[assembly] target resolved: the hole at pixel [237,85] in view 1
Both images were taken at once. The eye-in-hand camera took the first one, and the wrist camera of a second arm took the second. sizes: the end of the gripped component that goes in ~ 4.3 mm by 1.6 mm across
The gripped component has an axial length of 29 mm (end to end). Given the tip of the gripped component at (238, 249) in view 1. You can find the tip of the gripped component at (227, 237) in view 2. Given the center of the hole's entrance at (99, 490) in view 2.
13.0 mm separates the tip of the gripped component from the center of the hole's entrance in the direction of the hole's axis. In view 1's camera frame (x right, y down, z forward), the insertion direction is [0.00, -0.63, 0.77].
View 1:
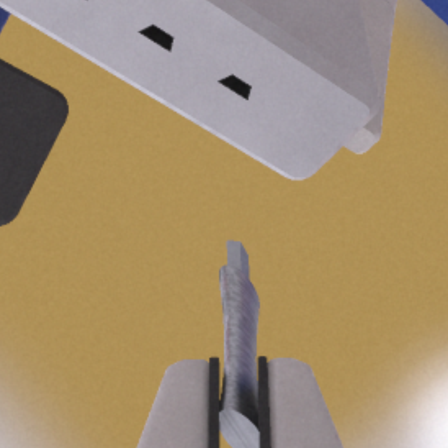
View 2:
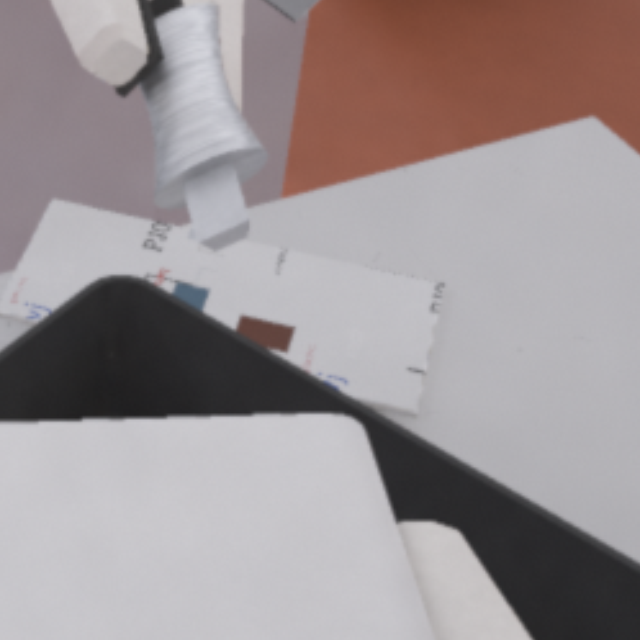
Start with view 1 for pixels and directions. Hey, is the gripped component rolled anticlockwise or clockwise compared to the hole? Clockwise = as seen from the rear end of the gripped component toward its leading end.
Clockwise
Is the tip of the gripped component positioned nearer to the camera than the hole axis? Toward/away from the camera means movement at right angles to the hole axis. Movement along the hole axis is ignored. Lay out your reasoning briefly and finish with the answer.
View 1: leading end at (238, 249), hole at (237, 85)
View 2: leading end at (227, 237), hole at (99, 490)
Let g be the gap along the axis, d the offset away from view 1's camera, and s the offset to the right in view 1
s ≈ -0.1 mm
In view 1 it looks 21.4 mm out along the axis: 0.57 g + 0.82 d = 21.4
In view 2 it looks 12.5 mm across the axis (right is positive): 0.74 d + 0.68 s = 12.5
Solving: g = 13.1 mm, d = 17.0 mm
Final answer: No
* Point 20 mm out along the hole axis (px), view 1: (239, 184)
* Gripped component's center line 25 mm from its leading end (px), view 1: (241, 405)
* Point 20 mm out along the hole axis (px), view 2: (71, 311)
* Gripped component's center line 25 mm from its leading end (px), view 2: (176, 57)
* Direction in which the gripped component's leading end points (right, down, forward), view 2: [0.04, 0.64, -0.76]
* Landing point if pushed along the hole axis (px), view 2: (260, 356)
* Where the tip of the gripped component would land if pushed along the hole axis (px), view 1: (237, 185)
